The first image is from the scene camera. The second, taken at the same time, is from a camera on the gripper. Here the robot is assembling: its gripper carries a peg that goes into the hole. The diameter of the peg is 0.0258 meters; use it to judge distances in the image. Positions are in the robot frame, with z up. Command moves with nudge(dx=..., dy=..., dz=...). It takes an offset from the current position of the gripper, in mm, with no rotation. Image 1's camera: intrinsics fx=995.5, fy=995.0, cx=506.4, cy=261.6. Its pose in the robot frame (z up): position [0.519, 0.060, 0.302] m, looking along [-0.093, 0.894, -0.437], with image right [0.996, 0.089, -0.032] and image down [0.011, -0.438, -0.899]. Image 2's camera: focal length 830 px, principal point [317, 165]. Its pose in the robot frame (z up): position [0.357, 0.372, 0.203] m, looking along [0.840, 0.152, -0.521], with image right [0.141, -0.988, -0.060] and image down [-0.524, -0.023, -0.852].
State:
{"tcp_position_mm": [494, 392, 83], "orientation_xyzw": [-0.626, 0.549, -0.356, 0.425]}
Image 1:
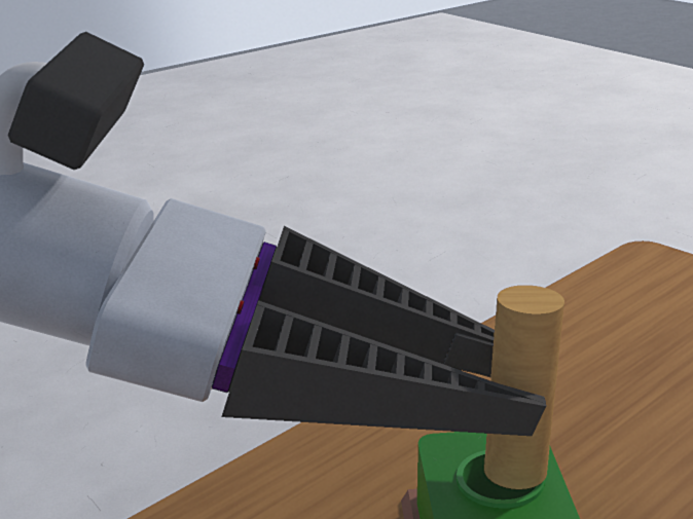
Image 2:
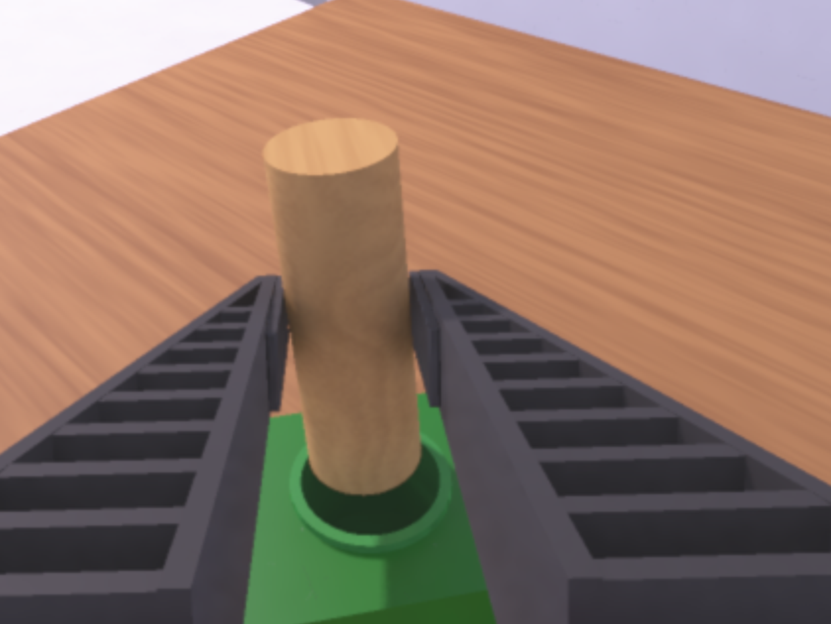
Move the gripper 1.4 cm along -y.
nudge(dx=0, dy=-14, dz=0)
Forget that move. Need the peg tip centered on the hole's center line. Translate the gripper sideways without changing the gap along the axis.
nudge(dx=-6, dy=-2, dz=1)
